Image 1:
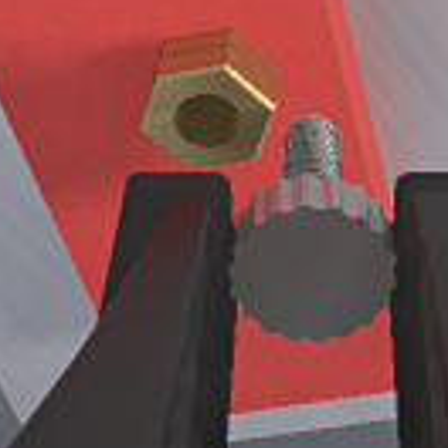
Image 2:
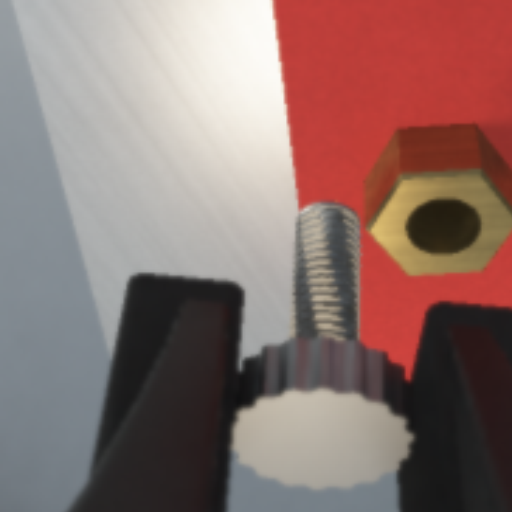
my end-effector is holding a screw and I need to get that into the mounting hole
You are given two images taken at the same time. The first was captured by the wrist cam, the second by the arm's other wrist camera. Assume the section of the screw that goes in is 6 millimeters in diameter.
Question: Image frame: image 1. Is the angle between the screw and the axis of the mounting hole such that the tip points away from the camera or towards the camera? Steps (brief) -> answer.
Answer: If it were straight, the screw would be seen about 39° from end-on
It's seen about 31° from end-on
Its tail end leans 39 - 31 = 8° towards the camera, so its tip points away from the camera
Final answer: Away
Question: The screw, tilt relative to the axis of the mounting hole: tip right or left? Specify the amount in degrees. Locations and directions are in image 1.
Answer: 0°
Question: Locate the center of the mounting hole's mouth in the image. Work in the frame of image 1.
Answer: [207, 121]
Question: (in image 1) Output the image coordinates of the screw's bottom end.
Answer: [312, 139]
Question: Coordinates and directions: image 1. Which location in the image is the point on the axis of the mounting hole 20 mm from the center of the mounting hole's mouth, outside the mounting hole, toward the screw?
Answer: [189, 259]
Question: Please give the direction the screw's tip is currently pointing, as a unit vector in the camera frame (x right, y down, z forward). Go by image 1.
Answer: [0.00, -0.41, 0.91]
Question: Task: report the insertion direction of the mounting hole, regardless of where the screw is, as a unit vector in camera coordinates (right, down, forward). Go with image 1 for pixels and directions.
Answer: [0.00, -0.53, 0.85]
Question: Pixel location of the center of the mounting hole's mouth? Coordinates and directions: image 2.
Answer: [443, 226]
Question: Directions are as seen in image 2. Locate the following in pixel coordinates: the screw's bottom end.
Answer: [328, 221]
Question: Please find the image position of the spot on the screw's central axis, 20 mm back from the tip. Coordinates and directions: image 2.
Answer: [321, 413]
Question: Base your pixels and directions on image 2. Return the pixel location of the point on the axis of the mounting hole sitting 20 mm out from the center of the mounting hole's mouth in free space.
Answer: [460, 394]
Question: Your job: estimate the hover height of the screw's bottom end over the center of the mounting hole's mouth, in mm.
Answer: 1.8 mm
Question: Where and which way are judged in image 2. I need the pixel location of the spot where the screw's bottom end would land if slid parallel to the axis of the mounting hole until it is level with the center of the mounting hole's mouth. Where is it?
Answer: [328, 208]
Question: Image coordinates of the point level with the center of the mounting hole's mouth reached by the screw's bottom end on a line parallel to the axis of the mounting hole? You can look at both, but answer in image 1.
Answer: [312, 127]
